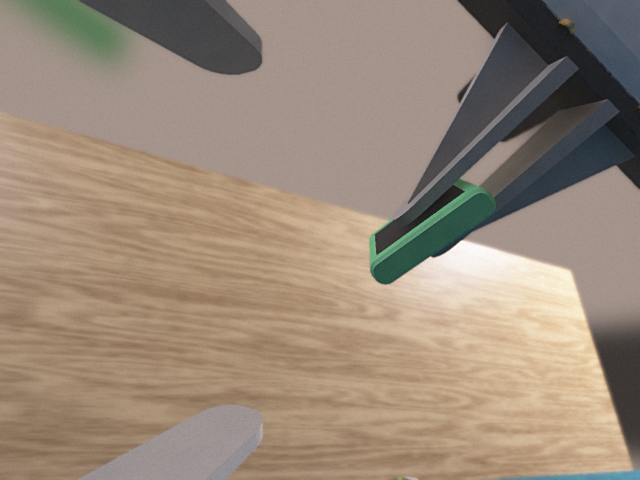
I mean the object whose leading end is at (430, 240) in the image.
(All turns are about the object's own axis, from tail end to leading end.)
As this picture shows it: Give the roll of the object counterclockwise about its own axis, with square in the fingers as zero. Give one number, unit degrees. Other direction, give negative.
-7

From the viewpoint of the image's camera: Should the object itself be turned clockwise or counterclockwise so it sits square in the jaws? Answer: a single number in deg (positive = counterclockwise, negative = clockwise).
7

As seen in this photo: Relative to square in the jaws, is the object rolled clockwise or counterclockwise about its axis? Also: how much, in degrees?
Clockwise, 7 degrees

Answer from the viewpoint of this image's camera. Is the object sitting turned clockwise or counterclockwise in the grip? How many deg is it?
Clockwise, 7 degrees
